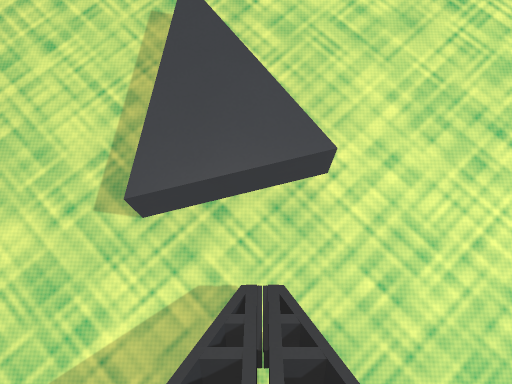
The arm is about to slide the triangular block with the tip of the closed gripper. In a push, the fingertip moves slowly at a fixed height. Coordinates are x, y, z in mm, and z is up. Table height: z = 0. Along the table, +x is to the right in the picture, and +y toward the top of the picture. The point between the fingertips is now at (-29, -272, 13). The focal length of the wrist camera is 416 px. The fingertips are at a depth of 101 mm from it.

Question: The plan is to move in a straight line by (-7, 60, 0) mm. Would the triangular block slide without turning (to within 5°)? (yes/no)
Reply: no

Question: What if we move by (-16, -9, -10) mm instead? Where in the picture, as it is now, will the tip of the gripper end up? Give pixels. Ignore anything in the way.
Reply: (198, 335)
